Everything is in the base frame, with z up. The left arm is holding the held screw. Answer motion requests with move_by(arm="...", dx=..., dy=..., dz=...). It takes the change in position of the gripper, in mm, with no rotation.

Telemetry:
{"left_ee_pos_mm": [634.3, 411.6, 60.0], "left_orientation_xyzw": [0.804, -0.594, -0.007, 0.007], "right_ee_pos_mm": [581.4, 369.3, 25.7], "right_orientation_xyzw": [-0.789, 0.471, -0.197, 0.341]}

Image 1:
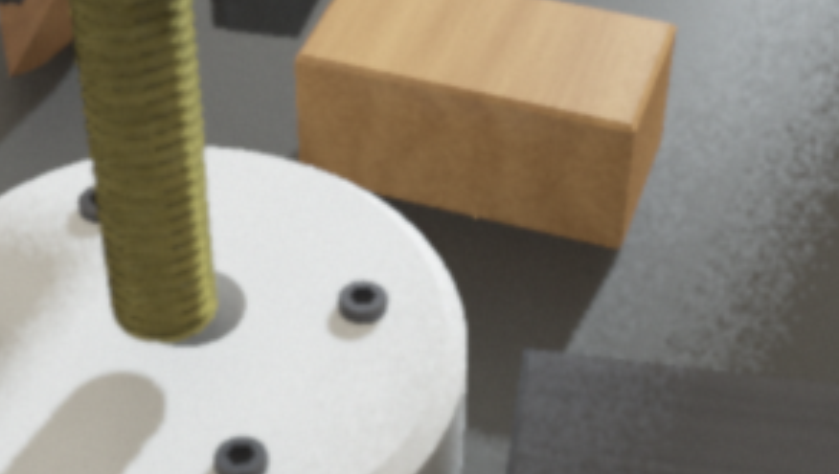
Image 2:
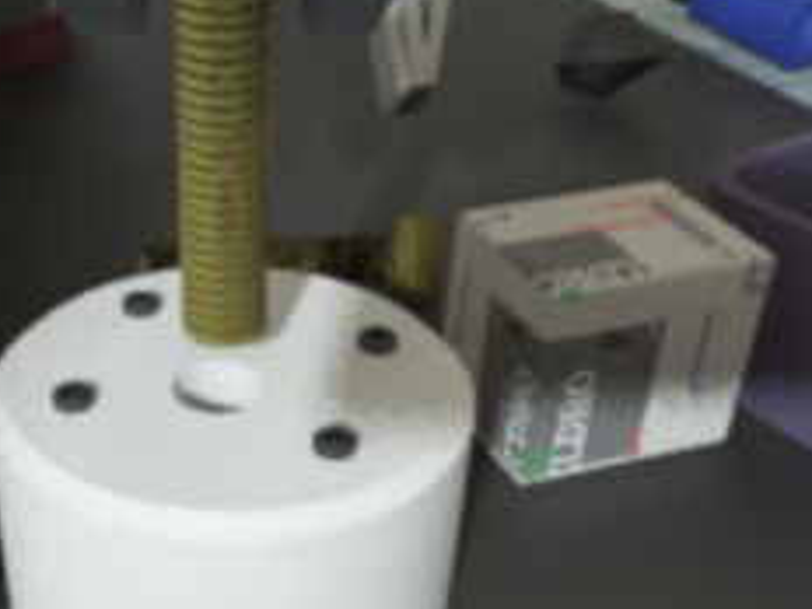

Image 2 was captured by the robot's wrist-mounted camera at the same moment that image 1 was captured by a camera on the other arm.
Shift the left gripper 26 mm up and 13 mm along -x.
move_by(arm="left", dx=-13.0, dy=0.0, dz=26.0)
